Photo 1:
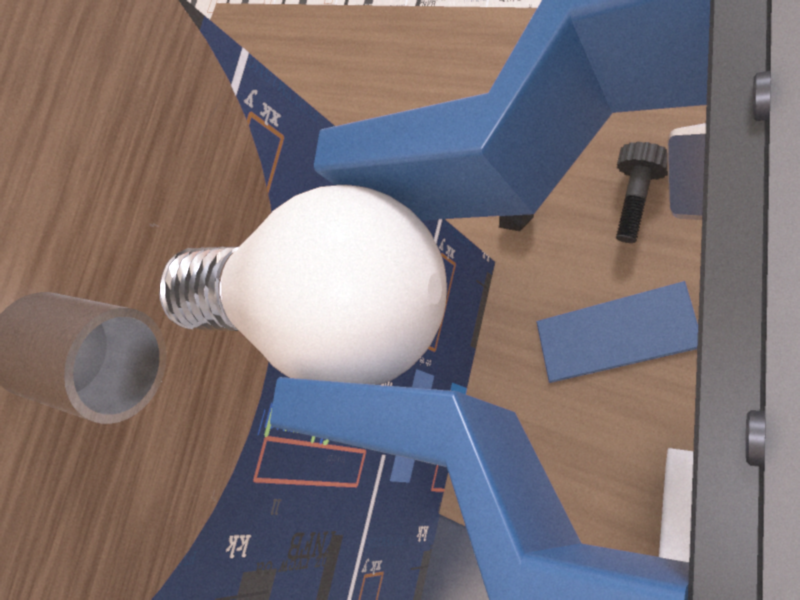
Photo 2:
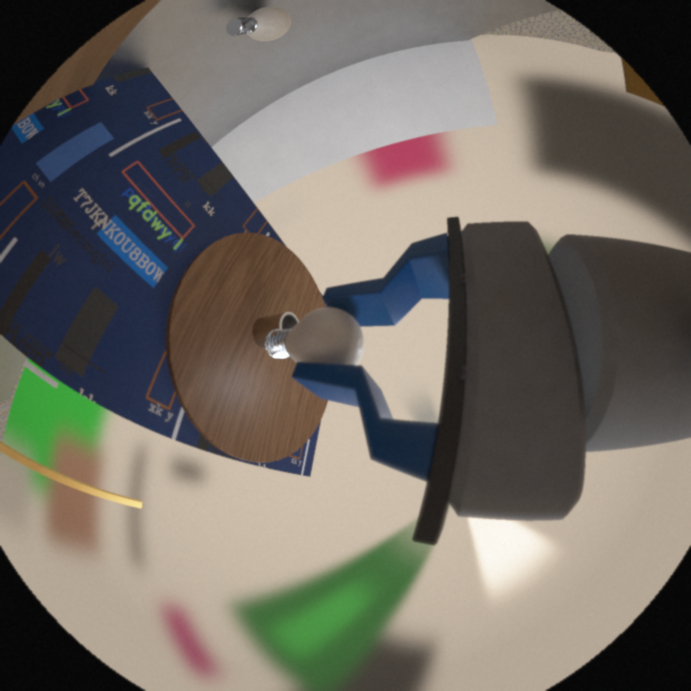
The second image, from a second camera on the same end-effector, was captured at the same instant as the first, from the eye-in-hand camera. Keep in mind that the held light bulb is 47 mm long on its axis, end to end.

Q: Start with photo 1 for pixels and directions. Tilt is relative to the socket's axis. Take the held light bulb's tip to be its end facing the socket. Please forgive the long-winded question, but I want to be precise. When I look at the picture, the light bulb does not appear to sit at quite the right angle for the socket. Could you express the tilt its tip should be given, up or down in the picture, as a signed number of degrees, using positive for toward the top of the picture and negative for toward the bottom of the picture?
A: +7°
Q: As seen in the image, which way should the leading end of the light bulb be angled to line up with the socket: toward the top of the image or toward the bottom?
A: top
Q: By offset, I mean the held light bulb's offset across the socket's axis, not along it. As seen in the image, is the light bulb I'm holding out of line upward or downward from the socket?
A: upward
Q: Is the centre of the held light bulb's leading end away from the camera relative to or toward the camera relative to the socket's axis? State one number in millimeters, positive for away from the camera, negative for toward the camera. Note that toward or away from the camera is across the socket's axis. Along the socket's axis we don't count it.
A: 9.2
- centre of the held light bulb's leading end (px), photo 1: [189, 289]
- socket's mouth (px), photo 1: [119, 365]
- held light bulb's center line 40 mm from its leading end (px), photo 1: [392, 288]
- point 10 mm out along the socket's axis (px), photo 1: [161, 377]
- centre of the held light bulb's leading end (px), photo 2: [274, 343]
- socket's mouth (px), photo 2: [290, 328]
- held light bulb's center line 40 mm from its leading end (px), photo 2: [345, 343]
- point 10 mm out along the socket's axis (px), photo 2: [305, 325]
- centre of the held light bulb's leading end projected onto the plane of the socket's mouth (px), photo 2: [273, 343]
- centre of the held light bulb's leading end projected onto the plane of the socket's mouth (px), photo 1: [185, 288]
